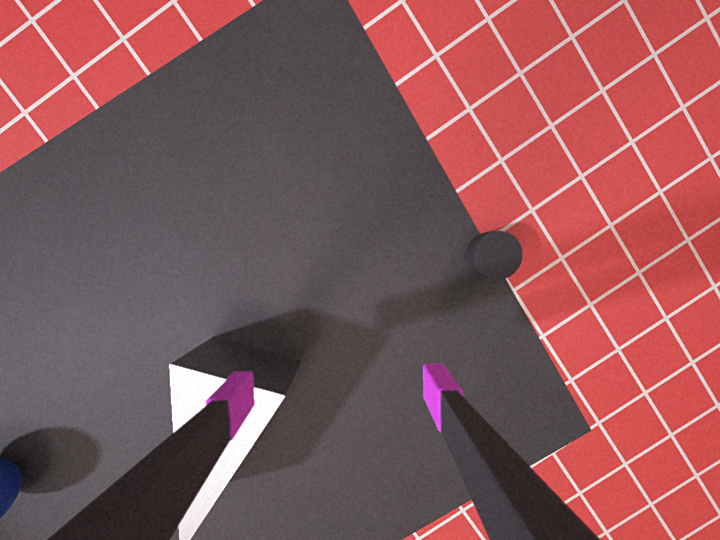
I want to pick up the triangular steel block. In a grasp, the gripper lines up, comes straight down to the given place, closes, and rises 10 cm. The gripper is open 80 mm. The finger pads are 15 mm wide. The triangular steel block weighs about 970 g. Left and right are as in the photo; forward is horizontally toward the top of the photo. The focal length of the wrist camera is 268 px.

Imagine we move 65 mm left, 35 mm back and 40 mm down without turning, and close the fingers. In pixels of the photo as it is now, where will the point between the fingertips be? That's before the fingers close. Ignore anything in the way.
(240, 406)

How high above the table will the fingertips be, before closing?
10 mm

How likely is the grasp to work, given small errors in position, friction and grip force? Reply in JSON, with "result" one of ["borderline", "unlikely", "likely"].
{"result": "borderline"}

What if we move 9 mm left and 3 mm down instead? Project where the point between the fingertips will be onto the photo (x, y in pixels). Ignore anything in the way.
(320, 381)

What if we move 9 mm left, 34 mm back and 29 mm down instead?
(327, 415)

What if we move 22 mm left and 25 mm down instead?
(303, 363)

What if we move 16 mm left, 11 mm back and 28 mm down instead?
(313, 378)
